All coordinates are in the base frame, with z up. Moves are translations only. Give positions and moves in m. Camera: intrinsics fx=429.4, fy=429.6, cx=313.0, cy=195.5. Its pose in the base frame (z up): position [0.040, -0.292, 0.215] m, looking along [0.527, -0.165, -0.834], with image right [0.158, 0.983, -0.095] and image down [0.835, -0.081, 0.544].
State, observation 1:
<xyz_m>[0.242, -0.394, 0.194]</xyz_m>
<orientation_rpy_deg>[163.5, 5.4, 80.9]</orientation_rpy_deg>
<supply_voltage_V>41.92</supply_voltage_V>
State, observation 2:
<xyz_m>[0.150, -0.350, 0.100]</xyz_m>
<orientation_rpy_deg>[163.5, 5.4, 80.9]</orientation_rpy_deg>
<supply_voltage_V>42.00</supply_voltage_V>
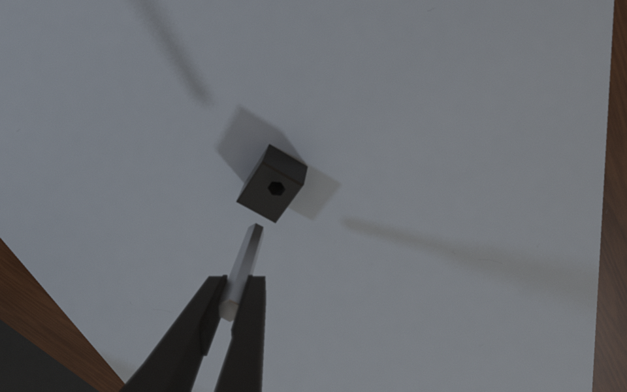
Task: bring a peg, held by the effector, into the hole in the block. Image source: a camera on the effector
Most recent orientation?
[163.5, 5.4, 80.9]
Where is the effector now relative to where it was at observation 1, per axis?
[-0.092, 0.044, -0.094]
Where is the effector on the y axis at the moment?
-0.350 m
